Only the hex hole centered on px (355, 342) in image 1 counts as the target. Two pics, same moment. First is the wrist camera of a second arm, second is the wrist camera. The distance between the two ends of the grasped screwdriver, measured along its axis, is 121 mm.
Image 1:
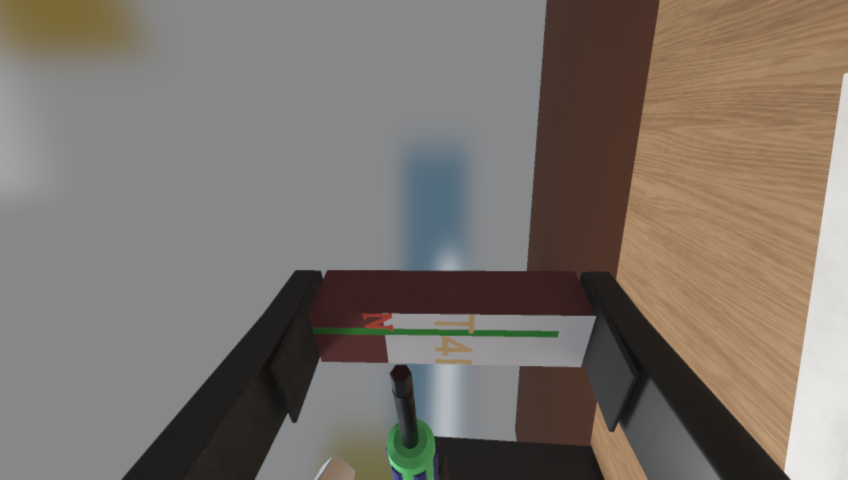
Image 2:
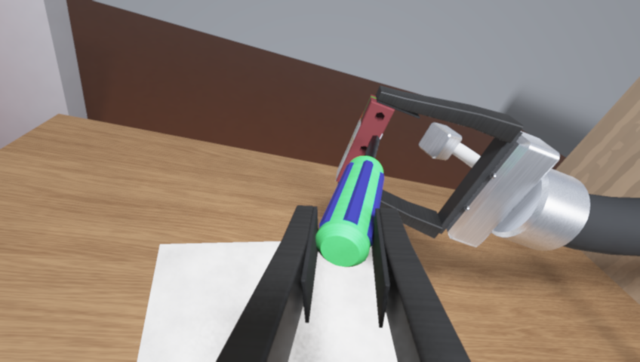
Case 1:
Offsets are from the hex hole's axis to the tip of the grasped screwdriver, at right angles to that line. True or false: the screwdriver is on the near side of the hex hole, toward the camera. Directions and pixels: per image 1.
True

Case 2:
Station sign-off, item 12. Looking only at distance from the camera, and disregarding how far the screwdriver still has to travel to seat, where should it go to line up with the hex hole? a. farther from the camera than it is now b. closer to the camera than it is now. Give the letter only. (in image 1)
a

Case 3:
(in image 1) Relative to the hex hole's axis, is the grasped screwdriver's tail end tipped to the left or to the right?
Right

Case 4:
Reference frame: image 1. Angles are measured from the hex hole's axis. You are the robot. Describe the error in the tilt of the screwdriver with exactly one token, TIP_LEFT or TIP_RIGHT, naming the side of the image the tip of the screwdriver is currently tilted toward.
TIP_LEFT

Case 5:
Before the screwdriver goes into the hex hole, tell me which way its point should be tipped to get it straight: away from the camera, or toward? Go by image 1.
Away

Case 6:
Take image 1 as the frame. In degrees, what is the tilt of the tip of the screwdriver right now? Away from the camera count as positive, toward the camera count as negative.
-9°

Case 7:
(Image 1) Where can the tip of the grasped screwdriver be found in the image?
(400, 372)

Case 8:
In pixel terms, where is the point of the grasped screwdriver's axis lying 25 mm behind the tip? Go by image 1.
(405, 408)

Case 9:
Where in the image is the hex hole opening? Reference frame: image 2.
(379, 116)

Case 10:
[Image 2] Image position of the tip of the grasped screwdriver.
(375, 139)

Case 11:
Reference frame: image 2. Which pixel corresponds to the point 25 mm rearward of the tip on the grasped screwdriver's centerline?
(371, 151)

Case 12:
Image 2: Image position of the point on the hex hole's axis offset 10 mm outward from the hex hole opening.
(380, 121)

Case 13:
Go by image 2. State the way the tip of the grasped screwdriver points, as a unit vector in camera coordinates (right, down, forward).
[0.27, -0.45, 0.85]

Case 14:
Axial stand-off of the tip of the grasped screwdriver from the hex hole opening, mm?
10.8 mm

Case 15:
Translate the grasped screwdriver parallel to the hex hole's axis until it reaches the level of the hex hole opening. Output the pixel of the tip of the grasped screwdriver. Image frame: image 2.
(374, 133)

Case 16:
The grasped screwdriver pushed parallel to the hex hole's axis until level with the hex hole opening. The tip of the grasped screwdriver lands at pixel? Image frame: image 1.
(398, 349)

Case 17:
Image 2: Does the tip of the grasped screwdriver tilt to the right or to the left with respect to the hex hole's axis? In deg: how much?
Right, 7°

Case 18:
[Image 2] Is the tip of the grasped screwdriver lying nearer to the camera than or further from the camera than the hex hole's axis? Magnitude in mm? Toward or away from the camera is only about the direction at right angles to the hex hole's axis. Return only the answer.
Further, 12.4 mm

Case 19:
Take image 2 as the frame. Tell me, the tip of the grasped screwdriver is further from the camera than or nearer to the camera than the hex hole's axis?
Further
